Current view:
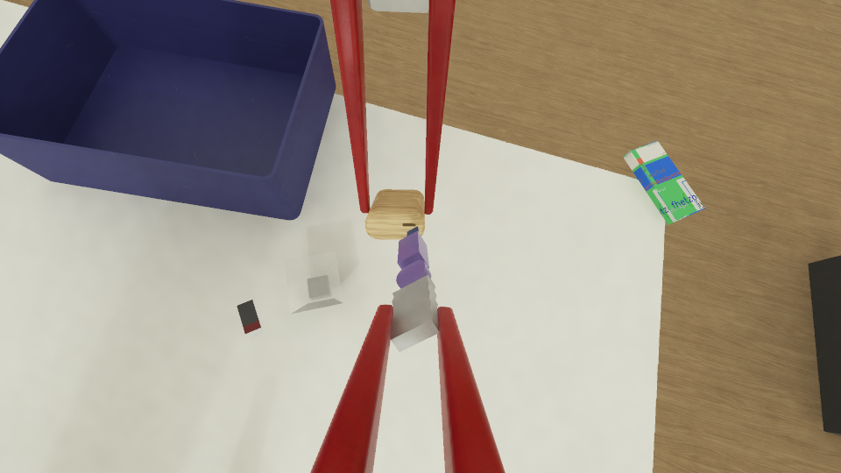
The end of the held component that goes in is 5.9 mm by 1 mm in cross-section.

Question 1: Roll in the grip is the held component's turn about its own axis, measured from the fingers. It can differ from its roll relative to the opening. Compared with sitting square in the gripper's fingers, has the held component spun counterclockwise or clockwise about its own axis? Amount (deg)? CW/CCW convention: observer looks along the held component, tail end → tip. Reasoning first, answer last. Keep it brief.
Across its tip, its midline runs from (407, 232) to (418, 226)
Square in the fingers, that would run from (406, 229) to (418, 230)
So it's rolled about 32° counterclockwise
Final answer: 32° counterclockwise
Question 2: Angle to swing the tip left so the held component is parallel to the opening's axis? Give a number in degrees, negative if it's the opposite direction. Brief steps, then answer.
Tip at (412, 229)
50 mm back along its center line: (413, 281)
If it were straight, that would be at (408, 282)
The difference has a component of 4.9 px right
At about 2.97 px/mm, that's 4.9 / 2.97 = 1.6 mm
Its tail end leans asin(1.6 / 50) = 2° that way, so its tip points left
Final answer: -2
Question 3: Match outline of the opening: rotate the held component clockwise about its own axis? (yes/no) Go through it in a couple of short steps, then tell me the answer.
Across its tip, its midline runs from (407, 232) to (418, 226)
Matched to the opening, that would run from (406, 229) to (418, 229)
So it's rolled about 30° counterclockwise
Final answer: Yes
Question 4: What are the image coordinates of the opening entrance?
(409, 224)
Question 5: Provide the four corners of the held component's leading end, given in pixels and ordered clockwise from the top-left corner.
(406, 231), (417, 225), (418, 227), (407, 233)
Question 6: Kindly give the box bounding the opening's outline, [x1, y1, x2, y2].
[402, 223, 415, 226]
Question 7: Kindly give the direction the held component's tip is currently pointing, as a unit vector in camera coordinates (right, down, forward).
[-0.03, -0.36, 0.93]
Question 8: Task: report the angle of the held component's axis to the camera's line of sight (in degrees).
20
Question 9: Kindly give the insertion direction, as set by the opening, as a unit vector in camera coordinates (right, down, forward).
[0.01, -0.36, 0.93]
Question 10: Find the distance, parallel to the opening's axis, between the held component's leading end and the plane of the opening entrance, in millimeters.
5.5 mm
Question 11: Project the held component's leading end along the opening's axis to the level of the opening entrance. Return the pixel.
(412, 225)
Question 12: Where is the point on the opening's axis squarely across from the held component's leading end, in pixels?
(408, 229)
